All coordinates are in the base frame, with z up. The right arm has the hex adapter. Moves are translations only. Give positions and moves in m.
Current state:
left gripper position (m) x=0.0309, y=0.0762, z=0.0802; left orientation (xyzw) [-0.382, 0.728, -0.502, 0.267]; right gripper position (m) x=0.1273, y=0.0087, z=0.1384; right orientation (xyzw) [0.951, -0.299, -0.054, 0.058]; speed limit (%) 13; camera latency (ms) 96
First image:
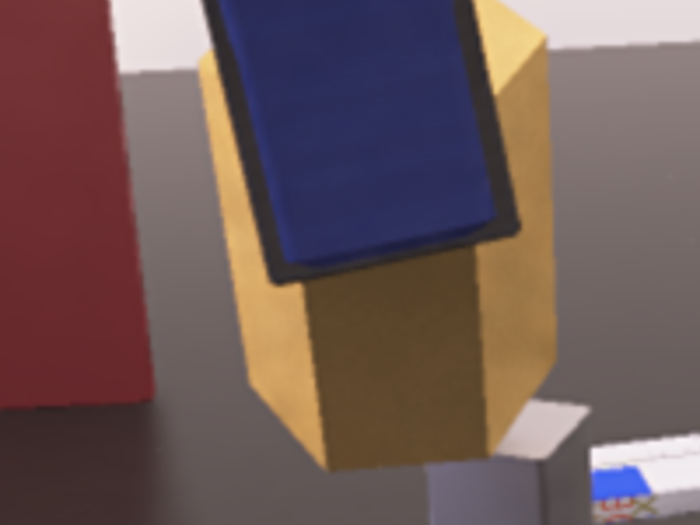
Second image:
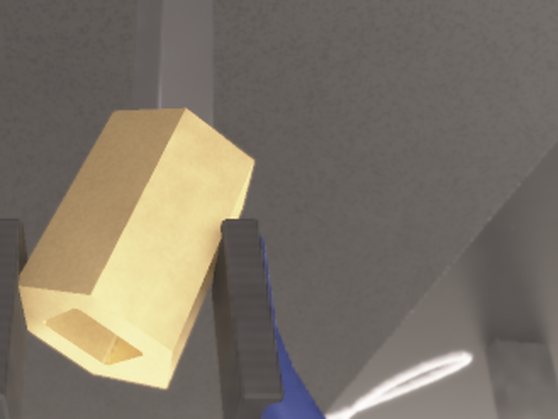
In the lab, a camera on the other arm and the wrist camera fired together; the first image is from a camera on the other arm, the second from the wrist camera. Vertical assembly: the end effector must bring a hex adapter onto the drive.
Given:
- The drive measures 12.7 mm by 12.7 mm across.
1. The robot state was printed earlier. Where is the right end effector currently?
x=0.1273, y=0.0087, z=0.1384

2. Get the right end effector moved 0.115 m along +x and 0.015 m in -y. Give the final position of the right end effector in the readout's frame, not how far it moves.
x=0.2423, y=-0.0063, z=0.1384

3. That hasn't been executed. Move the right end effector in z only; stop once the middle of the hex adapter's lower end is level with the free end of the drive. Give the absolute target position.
x=0.1273, y=0.0087, z=0.1330

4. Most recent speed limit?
13%
